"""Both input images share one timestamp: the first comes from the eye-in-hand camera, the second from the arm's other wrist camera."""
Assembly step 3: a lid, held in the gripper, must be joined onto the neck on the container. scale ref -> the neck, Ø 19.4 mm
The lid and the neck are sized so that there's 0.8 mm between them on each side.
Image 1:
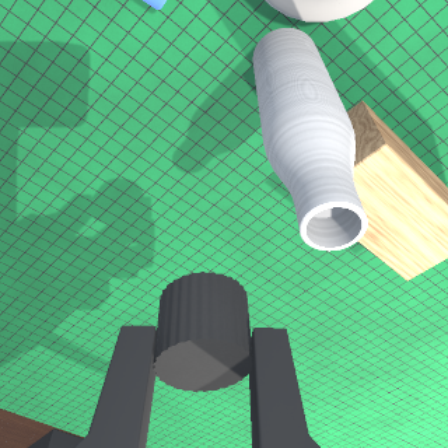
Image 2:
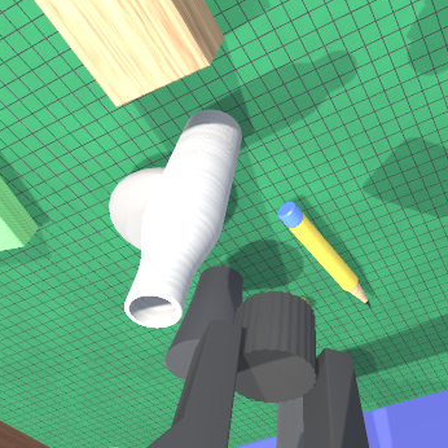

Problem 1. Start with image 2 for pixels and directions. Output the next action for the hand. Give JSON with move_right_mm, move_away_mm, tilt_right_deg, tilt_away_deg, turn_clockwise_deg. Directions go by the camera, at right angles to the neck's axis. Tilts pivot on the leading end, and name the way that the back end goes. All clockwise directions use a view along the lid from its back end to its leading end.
{"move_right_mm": -39.6, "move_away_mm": 15.3, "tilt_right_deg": 2, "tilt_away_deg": 2, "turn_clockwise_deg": 0}
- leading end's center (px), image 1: (203, 300)
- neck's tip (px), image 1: (333, 228)
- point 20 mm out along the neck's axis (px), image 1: (351, 288)
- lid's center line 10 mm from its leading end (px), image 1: (203, 333)
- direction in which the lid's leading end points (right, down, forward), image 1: [-0.07, -0.53, 0.84]
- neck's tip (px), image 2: (153, 311)
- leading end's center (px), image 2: (275, 318)
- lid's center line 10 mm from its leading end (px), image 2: (273, 347)
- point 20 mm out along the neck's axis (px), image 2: (132, 370)
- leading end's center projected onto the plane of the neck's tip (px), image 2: (276, 297)
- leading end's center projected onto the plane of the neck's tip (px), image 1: (205, 278)

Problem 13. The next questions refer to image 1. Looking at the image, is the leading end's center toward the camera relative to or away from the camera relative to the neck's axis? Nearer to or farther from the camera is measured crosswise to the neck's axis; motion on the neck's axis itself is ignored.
away

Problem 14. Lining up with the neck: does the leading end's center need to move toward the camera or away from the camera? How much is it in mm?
toward, 16 mm
